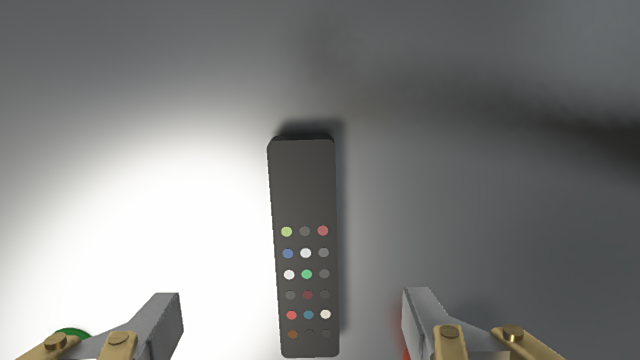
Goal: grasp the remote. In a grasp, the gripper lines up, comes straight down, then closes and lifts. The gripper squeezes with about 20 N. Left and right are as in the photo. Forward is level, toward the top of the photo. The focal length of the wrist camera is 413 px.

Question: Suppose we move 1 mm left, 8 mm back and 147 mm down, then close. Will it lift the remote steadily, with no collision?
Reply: Yes
